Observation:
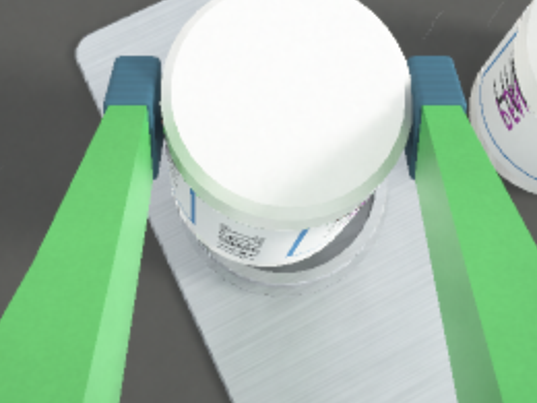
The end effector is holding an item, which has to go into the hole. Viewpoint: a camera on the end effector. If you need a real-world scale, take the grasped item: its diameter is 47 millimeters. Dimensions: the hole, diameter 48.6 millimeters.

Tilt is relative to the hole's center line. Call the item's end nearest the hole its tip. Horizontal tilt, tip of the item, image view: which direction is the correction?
Right

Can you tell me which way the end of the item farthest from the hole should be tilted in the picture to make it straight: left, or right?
Left

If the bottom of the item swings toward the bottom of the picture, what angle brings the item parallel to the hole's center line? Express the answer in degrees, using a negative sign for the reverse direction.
-3

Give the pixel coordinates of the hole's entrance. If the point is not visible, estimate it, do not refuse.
(283, 177)

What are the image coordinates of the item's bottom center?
(264, 171)

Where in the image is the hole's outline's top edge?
(282, 87)

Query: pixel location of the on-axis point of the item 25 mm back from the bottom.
(272, 145)

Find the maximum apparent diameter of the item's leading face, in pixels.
172 px

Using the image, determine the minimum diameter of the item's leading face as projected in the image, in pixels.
167 px

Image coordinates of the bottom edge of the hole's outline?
(283, 273)

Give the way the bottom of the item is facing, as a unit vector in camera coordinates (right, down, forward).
[-0.07, 0.35, 0.93]

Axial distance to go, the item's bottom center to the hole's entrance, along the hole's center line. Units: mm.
Hard to tell from nearly end-on: probably 0 to 16 mm. A look from the side would settle it.

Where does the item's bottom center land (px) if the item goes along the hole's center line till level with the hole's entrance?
(265, 179)
